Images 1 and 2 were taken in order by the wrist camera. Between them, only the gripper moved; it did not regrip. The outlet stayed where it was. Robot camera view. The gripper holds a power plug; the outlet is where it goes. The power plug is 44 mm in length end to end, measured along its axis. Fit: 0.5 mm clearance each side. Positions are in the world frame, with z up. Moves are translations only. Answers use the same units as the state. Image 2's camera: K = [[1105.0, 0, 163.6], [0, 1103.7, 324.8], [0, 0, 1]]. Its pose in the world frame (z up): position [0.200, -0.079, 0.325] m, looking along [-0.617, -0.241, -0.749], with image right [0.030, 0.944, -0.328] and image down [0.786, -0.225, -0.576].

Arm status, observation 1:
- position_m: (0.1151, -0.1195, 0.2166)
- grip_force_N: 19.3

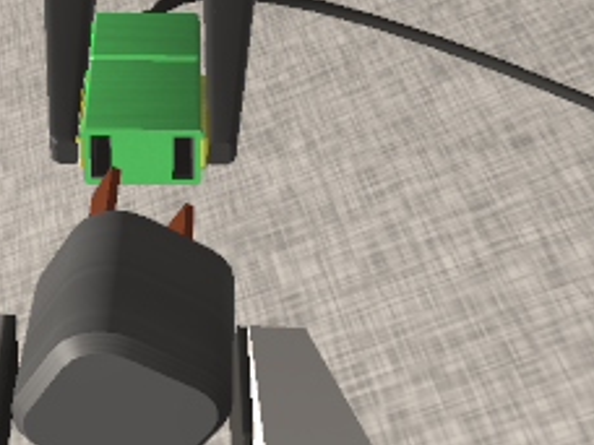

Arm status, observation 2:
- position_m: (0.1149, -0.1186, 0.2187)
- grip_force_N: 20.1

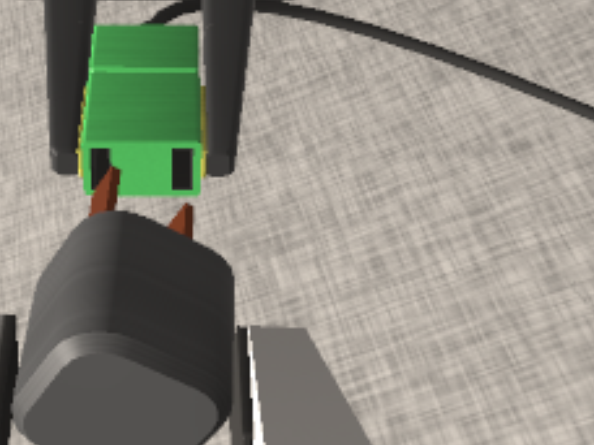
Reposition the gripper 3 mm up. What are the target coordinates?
(0.1149, -0.1186, 0.2217)
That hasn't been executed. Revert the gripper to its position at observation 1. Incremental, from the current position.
(0.0002, -0.0009, -0.0021)
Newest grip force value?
20.1 N
